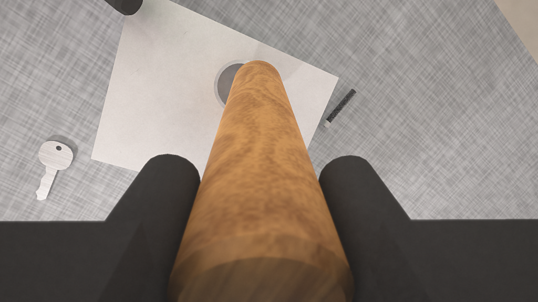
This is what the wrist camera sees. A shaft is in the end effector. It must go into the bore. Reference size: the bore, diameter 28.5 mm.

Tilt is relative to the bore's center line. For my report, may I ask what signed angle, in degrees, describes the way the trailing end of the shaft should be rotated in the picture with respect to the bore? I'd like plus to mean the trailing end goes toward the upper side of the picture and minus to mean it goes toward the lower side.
+11.4°
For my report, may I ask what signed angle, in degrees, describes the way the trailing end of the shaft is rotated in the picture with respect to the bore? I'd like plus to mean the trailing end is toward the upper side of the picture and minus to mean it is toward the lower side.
-11.4°
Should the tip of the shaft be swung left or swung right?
It should be swung left.
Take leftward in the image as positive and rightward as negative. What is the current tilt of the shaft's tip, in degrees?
-7.8°
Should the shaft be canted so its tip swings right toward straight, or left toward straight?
Left
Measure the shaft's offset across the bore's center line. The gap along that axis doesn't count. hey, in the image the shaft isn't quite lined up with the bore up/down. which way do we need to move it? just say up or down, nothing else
down
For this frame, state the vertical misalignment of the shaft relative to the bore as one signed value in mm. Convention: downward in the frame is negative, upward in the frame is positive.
+3 mm
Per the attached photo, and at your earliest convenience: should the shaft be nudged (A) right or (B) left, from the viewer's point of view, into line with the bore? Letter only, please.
B
